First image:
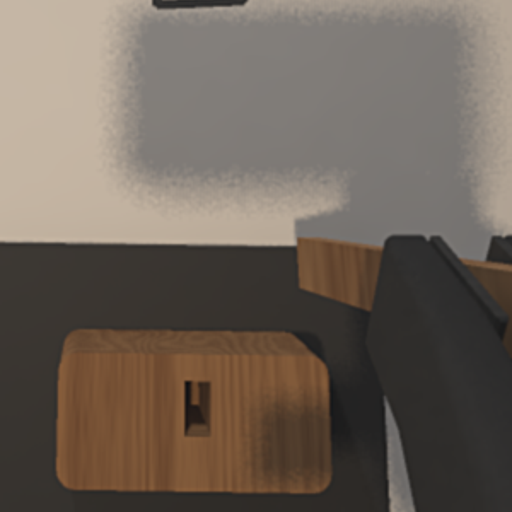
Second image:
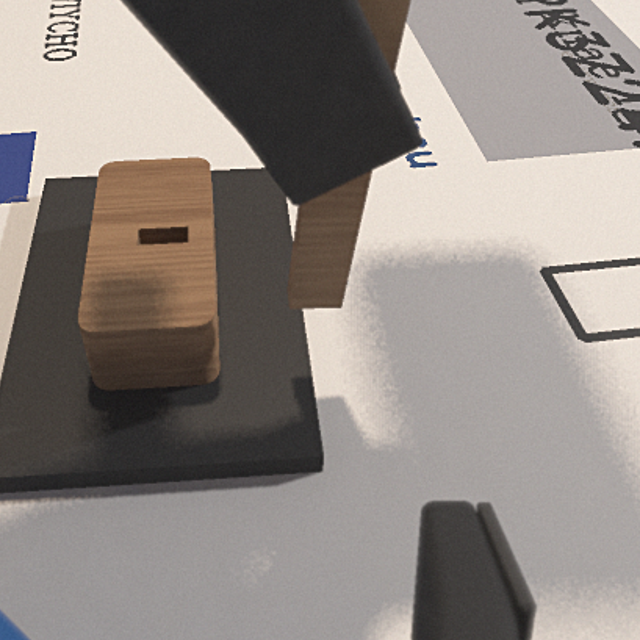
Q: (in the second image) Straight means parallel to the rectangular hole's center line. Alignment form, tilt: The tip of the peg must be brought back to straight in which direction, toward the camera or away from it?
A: The tip must be brought back 8° toward the camera.
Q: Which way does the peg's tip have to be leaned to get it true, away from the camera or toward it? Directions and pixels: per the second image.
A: Toward
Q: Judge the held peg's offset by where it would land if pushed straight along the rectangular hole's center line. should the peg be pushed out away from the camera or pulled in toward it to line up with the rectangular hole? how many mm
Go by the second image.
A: pushed out away from the camera, 26.6 mm
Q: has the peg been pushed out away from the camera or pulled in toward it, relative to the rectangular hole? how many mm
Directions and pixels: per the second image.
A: pulled in toward the camera, 26.6 mm
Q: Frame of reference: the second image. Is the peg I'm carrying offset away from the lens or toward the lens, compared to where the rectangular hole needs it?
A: It's offset toward the lens.
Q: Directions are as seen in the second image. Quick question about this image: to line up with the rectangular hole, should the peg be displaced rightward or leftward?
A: It should be displaced leftward.
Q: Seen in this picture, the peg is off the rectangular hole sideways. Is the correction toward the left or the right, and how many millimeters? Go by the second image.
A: Toward the left, 34.3 mm
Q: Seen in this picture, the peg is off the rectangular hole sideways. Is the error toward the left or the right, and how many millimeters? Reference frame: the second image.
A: Toward the right, 34.3 mm
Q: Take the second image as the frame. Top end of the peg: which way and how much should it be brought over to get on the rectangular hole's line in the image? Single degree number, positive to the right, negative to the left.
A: -4°
